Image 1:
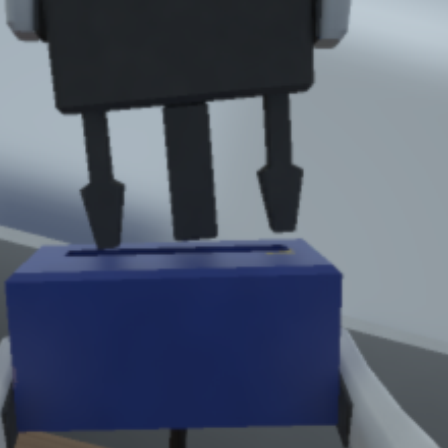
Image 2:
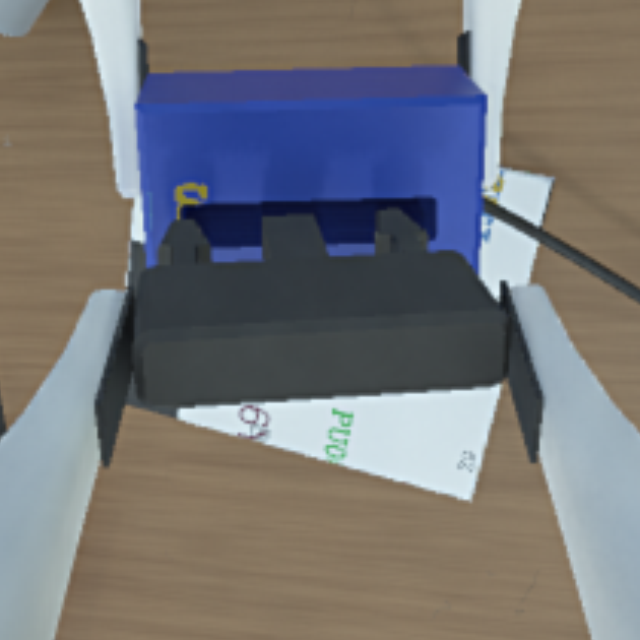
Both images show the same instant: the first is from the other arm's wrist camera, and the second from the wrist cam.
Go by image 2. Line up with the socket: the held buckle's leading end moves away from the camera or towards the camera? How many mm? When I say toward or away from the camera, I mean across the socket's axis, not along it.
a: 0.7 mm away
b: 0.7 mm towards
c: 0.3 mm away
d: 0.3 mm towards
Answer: b

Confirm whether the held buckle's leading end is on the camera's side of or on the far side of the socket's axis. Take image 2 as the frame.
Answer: far side

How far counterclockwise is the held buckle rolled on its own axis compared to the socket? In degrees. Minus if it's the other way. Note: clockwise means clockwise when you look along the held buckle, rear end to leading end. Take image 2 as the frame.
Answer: 0

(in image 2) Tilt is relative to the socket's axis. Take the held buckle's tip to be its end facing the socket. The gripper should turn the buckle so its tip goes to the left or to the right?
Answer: So the tip goes to the right.

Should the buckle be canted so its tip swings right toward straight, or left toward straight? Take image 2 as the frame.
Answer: Right

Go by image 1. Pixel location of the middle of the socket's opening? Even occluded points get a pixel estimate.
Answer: (176, 250)

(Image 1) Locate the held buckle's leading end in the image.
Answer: (195, 237)

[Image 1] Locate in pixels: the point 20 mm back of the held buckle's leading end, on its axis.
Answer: (184, 105)

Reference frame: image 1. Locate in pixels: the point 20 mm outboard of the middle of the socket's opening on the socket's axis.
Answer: (173, 117)

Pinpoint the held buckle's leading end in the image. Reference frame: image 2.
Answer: (287, 235)

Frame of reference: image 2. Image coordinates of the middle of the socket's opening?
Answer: (309, 223)

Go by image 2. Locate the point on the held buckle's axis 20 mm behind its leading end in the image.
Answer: (304, 289)

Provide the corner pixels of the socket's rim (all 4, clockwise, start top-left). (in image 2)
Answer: (178, 204), (438, 196), (436, 241), (181, 249)

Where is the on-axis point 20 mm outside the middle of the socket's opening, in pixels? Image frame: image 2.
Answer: (317, 275)

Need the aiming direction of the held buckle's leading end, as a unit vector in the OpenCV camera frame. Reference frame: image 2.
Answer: [-0.11, -0.37, 0.92]

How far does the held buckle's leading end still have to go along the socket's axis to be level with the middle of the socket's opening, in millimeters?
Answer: 1.8 mm

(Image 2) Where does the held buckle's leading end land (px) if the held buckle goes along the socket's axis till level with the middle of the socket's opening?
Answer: (286, 231)

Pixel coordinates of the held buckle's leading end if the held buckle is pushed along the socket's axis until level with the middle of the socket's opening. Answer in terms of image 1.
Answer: (195, 249)
